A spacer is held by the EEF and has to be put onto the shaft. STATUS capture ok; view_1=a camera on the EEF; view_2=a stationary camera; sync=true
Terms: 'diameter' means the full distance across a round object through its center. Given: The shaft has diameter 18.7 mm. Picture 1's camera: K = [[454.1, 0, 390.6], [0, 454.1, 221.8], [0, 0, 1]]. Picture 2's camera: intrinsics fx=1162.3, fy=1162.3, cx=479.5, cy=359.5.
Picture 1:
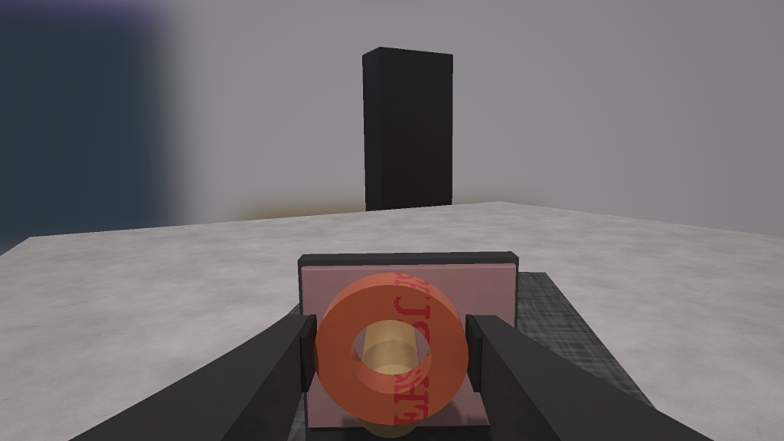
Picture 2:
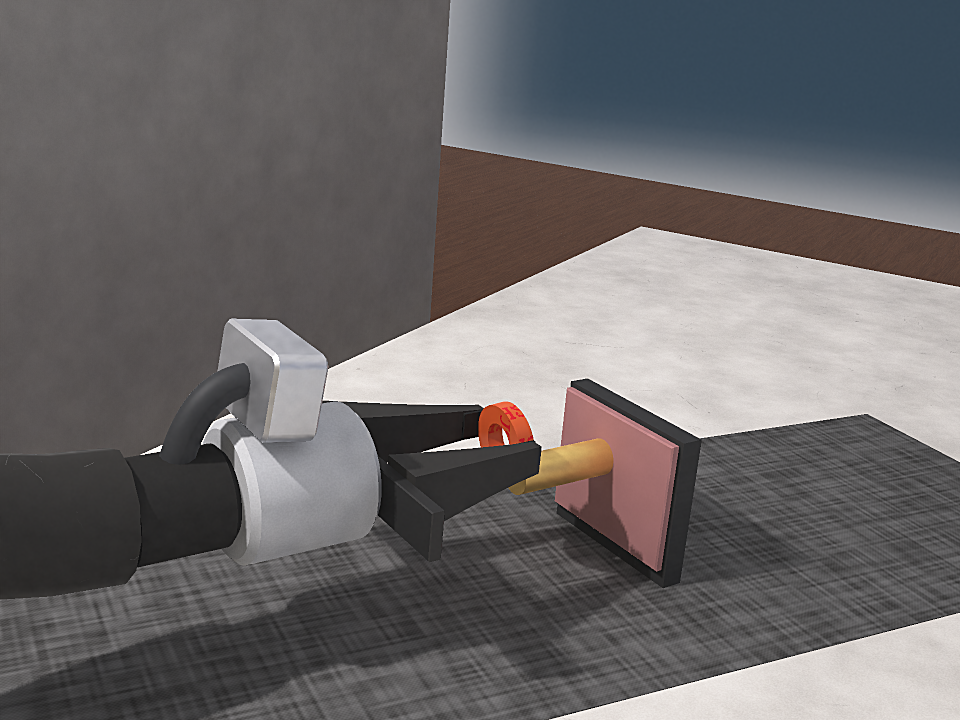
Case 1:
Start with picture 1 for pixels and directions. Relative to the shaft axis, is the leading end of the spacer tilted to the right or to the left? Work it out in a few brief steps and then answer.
Leading end at [391, 340]
10 mm back along its center line: [390, 361]
If it were straight, that would be at [391, 357]
The difference has a component of 1.4 px to the left
At about 4.21 px/mm, that's 1.4 / 4.21 = 0.3 mm
Its tail end leans asin(0.3 / 10) = 2° that way, so its leading end points to the right
Answer: Right
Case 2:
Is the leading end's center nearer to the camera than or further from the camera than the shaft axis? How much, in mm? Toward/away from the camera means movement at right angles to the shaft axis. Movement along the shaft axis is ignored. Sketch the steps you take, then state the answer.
Picture 1: leading end at [391, 340], shaft at [390, 406]
Picture 2: leading end at [513, 439], shaft at [514, 476]
Let g be the gap along the axis, d the offset away from picture 1's camera, and s the offset to the right in picture 1
s ≈ 0.4 mm
In picture 1 it looks -15.8 mm out along the axis: 0.51 g + 0.86 d = -15.8
In picture 2 it looks -3.4 mm out along the axis: 0.83 g + 0.29 d - 0.47 s = -3.4
Solving: g = 3.2 mm, d = -20.3 mm
Answer: Nearer, 20.3 mm
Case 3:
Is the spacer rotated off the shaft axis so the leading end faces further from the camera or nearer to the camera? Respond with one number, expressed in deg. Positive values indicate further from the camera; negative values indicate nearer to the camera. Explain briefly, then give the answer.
If it were straight, the spacer would be seen about 23° from end-on
It's seen about 28° from end-on
Its tail end leans 28 - 23 = 5° further from the camera, so its leading end points nearer to the camera
Answer: -5
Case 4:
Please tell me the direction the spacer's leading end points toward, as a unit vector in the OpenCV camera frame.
[0.03, -0.23, 0.97]
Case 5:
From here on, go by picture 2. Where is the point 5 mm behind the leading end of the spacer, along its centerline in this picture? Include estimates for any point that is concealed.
[504, 441]
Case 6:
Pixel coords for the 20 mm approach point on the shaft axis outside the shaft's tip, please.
[480, 483]
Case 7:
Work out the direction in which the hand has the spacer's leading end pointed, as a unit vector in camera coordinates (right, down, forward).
[0.85, -0.20, 0.48]
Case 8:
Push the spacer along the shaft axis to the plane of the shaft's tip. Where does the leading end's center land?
[519, 438]
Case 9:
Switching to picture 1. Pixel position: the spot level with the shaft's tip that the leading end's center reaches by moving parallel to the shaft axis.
[391, 335]
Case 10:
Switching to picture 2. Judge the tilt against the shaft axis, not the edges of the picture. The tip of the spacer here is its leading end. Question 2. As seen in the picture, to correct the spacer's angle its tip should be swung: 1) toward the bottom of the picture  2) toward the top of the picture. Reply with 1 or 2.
1
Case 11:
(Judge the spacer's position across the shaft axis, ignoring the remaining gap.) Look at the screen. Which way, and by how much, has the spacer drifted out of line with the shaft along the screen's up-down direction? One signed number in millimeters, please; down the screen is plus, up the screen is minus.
-17.2 mm
